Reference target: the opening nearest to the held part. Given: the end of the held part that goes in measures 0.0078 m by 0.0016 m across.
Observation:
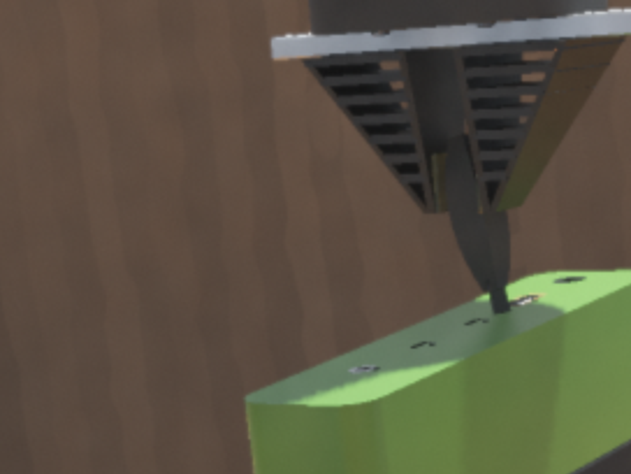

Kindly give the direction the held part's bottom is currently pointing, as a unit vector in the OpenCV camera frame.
[0.23, 0.97, 0.02]
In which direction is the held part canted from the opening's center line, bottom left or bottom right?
right
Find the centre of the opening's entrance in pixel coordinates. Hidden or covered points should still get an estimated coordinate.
[472, 321]
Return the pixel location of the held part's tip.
[501, 313]
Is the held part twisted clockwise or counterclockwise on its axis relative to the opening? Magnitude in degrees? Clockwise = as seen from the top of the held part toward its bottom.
Unclear from this view: somewhere between 21° clockwise and 17° counterclockwise. I'd look again from closer, or from another side.
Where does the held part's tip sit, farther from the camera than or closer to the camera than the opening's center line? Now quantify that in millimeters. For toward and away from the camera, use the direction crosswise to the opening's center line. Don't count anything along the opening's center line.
Hard to tell from this view: somewhere between 1.0 mm closer and 13.0 mm farther. I'd look again from closer, or from another side.
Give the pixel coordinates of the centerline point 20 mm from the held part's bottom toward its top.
[484, 242]
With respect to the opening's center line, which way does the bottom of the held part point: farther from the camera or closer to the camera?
closer
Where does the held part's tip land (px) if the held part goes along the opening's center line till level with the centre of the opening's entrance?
[501, 315]
